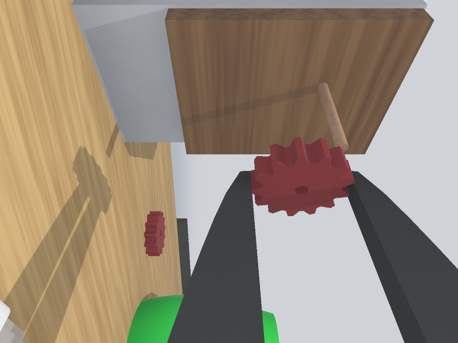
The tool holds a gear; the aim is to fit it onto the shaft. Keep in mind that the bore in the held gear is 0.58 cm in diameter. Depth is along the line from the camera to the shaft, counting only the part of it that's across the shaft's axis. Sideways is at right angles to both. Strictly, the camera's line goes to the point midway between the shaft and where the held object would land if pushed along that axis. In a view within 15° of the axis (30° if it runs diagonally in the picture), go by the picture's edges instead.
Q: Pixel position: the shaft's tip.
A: (342, 147)

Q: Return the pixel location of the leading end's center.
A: (297, 170)

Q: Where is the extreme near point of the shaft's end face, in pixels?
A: (341, 143)

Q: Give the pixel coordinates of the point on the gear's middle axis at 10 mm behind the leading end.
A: (301, 189)

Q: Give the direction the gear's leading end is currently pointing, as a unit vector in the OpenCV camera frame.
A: [0.00, -0.78, 0.63]

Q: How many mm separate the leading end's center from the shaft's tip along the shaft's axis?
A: 10.3 mm

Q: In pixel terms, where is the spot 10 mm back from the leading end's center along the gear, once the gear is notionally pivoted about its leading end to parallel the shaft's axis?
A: (301, 189)

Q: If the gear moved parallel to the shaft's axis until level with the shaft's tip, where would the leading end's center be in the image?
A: (294, 153)

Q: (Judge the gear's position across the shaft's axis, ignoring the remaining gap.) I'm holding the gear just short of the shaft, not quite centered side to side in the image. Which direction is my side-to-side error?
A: Leftward.

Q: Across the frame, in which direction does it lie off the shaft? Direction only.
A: left
